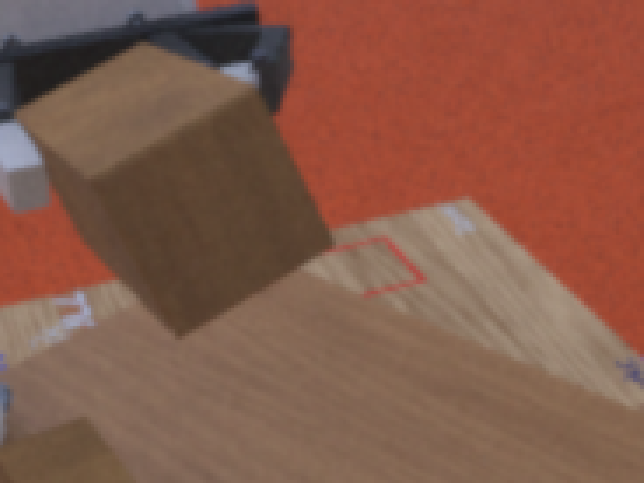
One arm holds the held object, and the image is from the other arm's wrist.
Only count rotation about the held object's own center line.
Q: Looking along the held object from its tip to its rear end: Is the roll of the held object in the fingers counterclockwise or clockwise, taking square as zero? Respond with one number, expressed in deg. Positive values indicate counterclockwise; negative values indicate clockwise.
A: 17.3
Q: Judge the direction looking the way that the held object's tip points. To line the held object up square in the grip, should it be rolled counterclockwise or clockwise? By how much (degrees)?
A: counterclockwise, 17.3°
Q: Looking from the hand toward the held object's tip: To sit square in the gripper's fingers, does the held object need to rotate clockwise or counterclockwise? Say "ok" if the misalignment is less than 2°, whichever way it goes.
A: counterclockwise
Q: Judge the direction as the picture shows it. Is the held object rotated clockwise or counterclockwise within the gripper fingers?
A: counterclockwise
